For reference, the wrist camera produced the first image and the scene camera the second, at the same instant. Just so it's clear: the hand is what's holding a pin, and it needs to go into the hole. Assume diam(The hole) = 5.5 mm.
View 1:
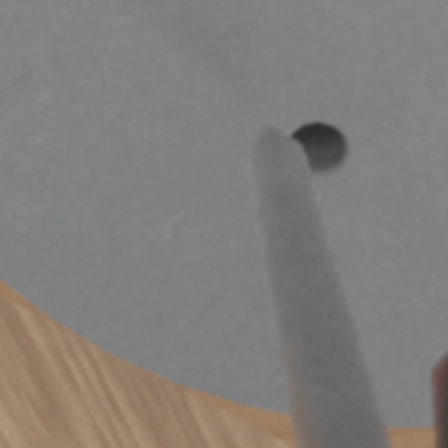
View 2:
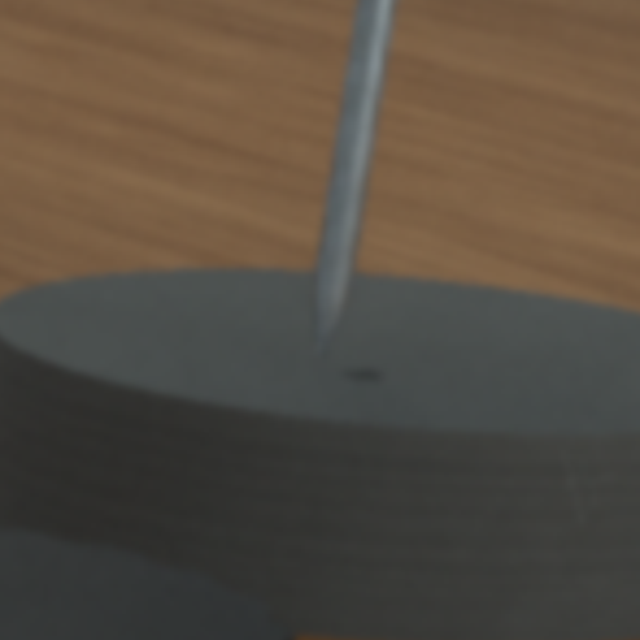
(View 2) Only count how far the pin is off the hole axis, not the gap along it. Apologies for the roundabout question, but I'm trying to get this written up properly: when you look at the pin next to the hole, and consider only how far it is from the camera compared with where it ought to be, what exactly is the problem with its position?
It's too far from the camera

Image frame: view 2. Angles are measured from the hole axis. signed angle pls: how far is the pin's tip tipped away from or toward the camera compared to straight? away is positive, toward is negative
-16°

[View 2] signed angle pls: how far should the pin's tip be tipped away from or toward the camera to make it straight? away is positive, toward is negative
+16°

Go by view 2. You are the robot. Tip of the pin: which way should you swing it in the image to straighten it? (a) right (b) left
a

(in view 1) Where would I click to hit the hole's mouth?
(316, 149)

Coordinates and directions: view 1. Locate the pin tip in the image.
(267, 128)

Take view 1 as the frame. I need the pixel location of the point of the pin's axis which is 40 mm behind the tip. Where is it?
(326, 375)

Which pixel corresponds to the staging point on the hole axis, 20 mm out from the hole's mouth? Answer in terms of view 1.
(307, 304)

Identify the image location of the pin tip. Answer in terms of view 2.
(321, 357)

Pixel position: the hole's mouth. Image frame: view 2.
(360, 373)

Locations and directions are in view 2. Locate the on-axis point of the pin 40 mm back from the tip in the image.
(366, 67)

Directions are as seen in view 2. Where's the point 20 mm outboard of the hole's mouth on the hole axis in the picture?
(371, 228)

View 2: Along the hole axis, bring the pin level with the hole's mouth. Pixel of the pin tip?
(320, 367)

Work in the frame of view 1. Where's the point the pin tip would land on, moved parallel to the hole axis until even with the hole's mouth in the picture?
(269, 119)
